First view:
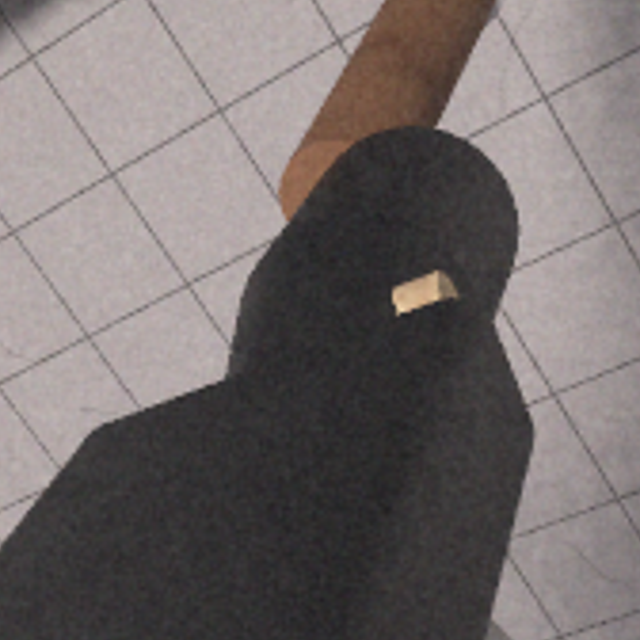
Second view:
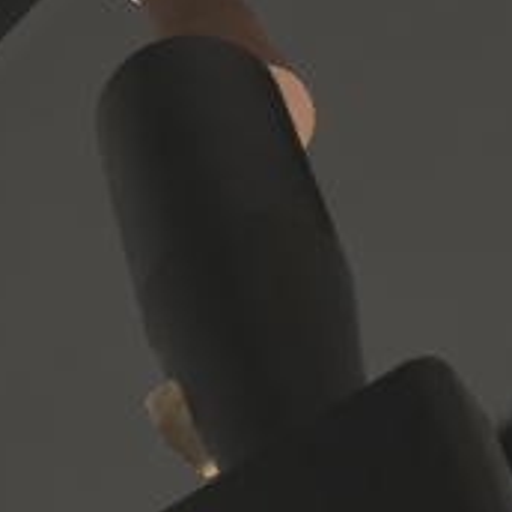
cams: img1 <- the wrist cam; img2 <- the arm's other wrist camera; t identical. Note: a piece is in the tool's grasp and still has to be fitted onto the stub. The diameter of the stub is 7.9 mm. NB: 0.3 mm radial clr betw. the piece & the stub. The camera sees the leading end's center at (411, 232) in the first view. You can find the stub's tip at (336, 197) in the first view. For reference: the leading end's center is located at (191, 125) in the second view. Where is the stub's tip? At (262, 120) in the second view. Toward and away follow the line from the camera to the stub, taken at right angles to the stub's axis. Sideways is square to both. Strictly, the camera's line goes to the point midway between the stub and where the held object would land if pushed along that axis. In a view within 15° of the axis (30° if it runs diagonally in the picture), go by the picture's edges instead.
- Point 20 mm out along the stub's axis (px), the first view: (256, 348)
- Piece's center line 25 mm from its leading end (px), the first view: (343, 361)
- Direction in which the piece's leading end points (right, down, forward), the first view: [0.29, -0.48, 0.83]
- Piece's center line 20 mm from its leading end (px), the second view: (248, 300)
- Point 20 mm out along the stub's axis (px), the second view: (332, 236)
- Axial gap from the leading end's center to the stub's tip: 1 mm
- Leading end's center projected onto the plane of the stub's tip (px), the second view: (187, 117)
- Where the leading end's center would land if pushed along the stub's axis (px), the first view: (416, 222)

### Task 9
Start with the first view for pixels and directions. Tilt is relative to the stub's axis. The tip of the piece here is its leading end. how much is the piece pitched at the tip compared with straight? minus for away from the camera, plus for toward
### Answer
-11°
